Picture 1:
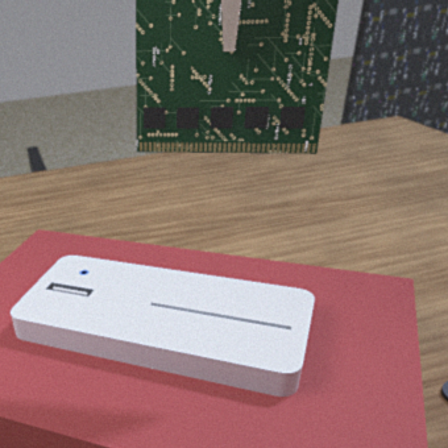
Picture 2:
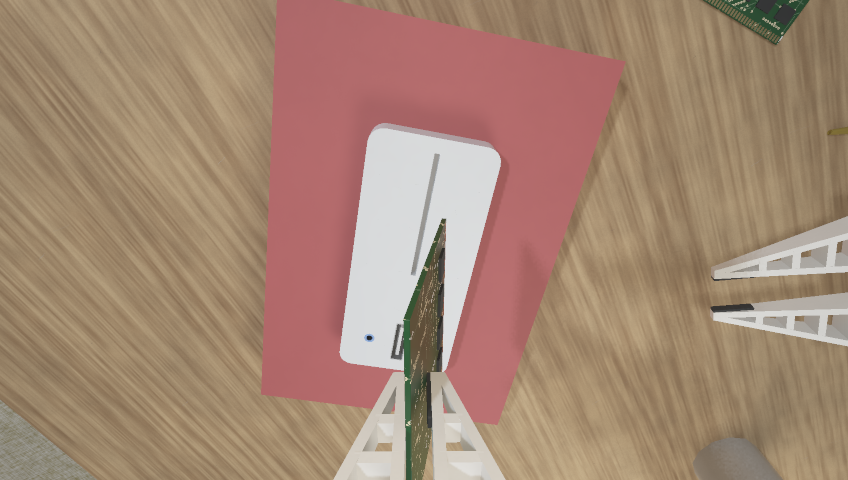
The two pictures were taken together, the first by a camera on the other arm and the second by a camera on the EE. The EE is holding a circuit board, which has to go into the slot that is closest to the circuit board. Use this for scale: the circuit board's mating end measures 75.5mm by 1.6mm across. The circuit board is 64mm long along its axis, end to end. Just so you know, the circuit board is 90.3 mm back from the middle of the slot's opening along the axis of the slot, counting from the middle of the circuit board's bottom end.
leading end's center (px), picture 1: (223, 152)
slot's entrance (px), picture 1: (217, 315)
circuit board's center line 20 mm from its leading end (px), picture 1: (227, 101)
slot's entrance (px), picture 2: (424, 218)
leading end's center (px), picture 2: (442, 307)
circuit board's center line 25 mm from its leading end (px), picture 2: (431, 347)
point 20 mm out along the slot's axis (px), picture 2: (424, 232)
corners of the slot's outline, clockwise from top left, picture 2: (434, 154), (440, 155), (415, 275), (410, 274)
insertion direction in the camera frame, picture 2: [-0.01, -0.42, 0.91]
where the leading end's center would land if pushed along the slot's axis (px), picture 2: (434, 220)
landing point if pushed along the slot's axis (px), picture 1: (215, 321)
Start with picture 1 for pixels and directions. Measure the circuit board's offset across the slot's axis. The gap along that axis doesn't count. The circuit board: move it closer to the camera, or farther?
Farther
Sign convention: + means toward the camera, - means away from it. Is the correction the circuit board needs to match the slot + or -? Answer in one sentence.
The correction is -.
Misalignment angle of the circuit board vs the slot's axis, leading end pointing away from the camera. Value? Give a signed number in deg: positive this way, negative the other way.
-10.8
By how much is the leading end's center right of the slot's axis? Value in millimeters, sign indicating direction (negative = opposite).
-1
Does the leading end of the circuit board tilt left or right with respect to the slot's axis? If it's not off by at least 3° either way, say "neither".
neither
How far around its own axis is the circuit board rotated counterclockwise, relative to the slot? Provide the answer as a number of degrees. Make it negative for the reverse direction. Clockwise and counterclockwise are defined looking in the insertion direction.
+10.4
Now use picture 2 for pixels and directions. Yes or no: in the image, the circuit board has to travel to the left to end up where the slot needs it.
Yes
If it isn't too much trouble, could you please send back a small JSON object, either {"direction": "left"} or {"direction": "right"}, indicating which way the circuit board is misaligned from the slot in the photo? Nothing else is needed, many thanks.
{"direction": "right"}
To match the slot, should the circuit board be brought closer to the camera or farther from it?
Closer
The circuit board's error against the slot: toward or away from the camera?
Away
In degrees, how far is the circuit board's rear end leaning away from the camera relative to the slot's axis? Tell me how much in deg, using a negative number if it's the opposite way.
-1.2
